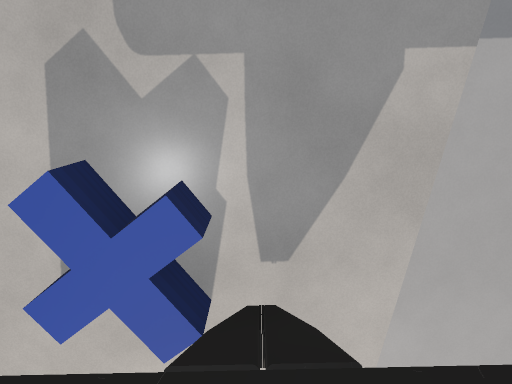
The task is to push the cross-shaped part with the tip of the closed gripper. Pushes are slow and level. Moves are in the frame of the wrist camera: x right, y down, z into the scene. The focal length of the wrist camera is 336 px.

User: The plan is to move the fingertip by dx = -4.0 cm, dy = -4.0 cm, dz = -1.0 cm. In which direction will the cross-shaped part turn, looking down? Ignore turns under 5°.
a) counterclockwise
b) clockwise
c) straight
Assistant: a

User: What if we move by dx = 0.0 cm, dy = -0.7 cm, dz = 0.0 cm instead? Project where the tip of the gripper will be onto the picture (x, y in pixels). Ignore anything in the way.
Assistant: (261, 304)

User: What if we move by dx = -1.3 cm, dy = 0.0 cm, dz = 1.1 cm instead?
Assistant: (232, 312)
